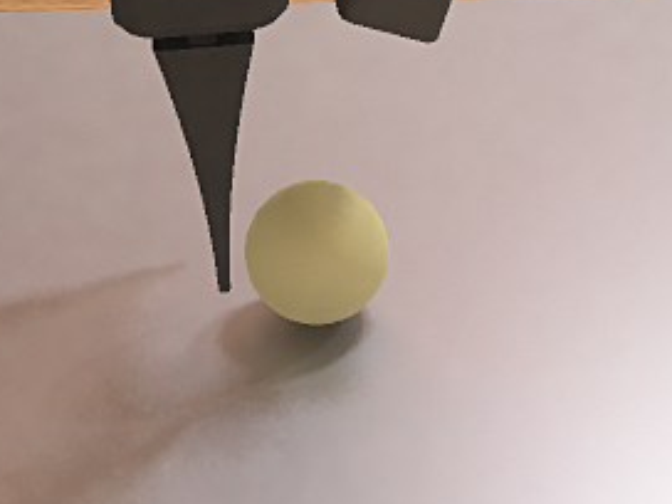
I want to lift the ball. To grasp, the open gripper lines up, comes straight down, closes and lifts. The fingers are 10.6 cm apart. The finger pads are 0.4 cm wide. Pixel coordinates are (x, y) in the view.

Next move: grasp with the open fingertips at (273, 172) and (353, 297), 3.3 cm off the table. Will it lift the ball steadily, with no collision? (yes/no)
yes
